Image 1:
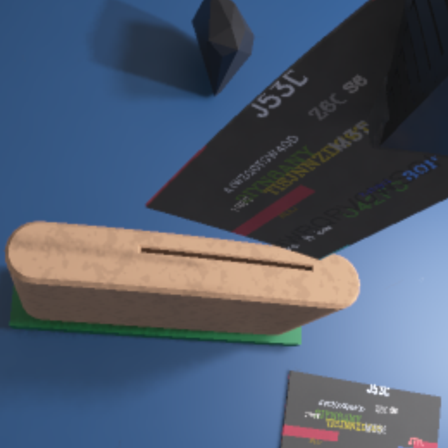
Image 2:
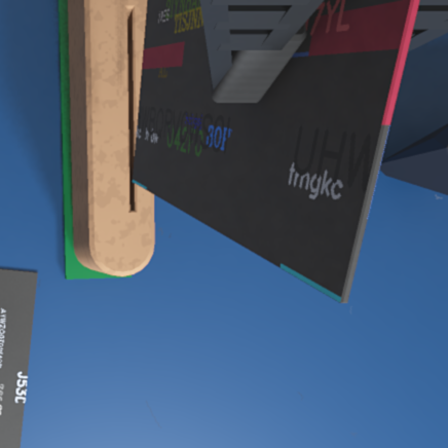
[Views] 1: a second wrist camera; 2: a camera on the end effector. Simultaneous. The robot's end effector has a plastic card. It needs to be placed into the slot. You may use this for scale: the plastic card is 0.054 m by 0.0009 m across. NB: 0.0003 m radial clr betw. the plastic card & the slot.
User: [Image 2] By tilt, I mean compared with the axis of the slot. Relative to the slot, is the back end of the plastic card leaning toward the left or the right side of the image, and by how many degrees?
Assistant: Toward the right side, 6 degrees
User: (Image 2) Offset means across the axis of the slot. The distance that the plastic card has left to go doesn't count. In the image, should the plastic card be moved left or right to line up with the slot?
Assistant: Right
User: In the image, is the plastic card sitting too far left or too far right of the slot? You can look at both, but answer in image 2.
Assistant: Left
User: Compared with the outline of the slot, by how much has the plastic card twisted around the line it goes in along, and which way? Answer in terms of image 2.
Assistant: Clockwise, 2°.
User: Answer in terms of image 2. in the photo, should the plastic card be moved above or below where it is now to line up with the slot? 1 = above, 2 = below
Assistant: 2
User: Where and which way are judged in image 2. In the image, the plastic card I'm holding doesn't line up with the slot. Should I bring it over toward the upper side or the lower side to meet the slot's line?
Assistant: lower
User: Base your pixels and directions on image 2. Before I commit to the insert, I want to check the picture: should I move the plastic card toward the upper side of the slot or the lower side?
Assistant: Move it toward the lower side in the picture.
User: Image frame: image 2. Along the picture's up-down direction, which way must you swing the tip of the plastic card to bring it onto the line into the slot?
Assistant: Downward
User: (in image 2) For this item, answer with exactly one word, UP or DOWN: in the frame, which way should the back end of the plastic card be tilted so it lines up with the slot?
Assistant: UP
